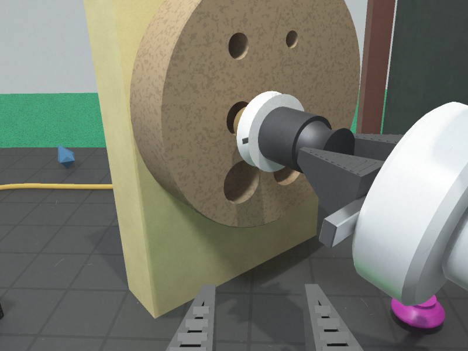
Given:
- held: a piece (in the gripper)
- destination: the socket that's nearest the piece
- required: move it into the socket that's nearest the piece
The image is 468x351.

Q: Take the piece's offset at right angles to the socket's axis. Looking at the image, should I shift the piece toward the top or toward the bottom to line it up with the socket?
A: Shift it toward the top of the image.
